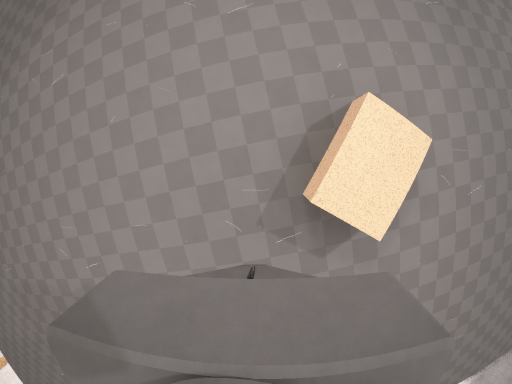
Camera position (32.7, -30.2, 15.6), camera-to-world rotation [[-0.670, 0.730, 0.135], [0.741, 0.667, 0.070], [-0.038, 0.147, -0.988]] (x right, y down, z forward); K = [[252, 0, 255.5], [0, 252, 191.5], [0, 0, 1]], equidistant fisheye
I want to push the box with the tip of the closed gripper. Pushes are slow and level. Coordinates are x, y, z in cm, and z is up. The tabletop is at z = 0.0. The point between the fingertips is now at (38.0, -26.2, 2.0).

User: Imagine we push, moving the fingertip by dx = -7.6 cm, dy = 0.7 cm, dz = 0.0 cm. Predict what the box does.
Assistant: It slides along with almost no turn.
